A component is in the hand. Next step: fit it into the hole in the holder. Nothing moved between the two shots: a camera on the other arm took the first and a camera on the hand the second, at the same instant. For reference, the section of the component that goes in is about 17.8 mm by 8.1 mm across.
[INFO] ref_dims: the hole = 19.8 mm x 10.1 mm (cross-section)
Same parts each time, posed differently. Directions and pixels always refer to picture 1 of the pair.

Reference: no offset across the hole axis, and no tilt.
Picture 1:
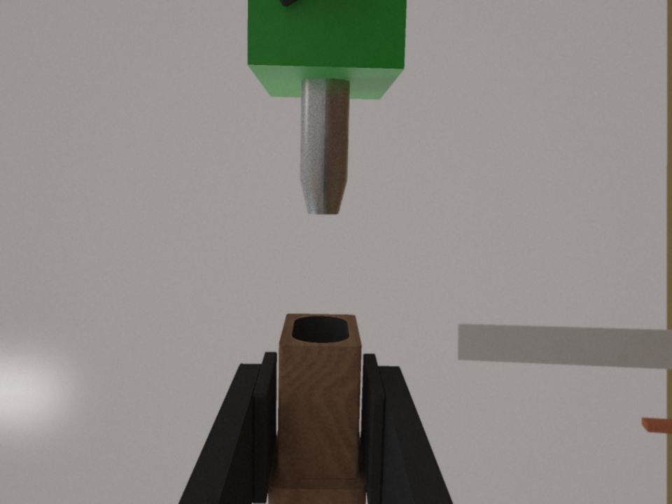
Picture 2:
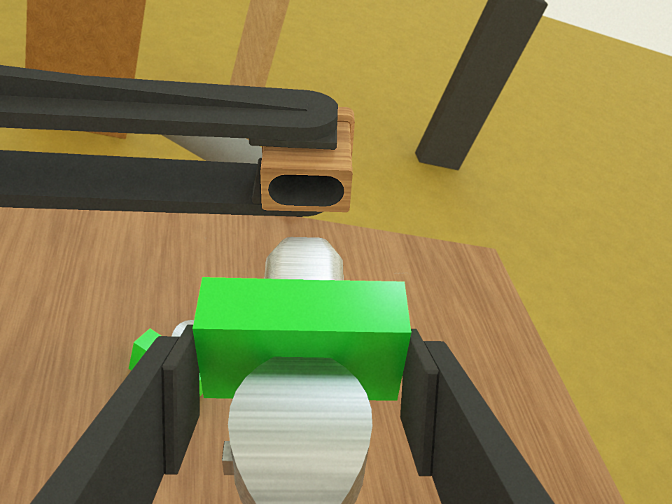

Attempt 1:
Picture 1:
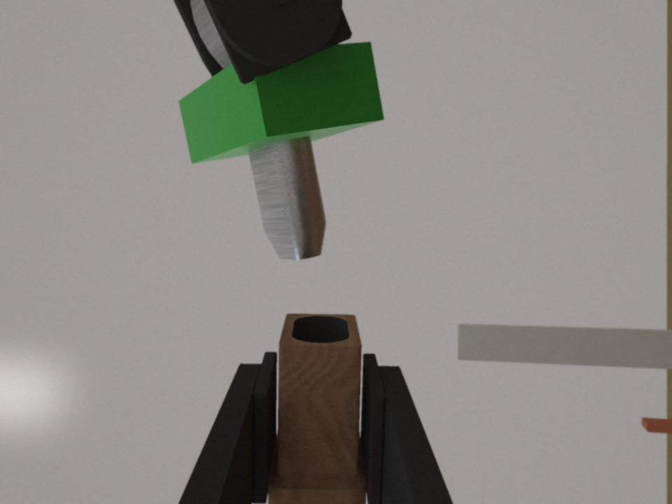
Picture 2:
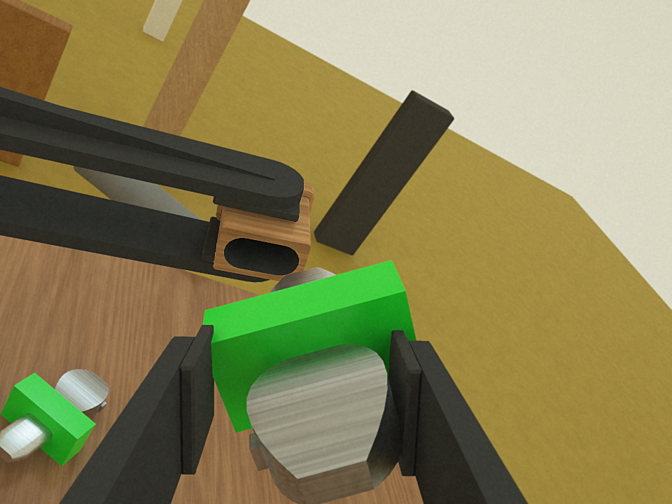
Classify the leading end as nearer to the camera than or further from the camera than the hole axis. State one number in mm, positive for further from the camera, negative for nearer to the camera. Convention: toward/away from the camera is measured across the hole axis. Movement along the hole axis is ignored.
+10
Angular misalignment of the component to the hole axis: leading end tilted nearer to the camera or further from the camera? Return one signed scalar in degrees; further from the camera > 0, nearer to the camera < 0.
-1
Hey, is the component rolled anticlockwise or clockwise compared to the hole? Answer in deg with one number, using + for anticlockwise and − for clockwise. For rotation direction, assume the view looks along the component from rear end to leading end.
+29

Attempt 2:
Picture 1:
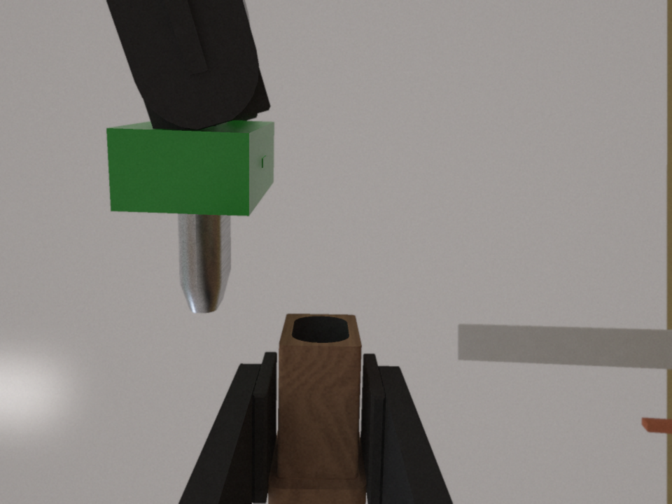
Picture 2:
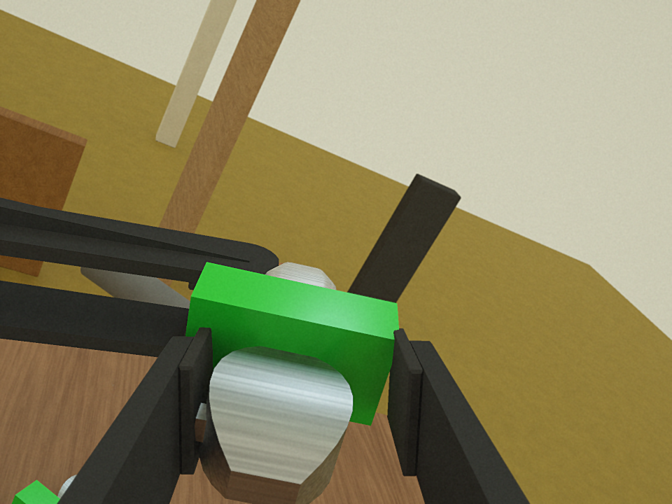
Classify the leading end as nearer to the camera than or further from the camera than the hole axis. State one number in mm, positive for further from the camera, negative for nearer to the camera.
+14
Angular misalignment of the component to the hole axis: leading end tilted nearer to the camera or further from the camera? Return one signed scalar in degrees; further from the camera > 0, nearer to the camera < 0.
+7
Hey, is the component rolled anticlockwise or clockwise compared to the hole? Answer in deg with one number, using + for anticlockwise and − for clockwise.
-1
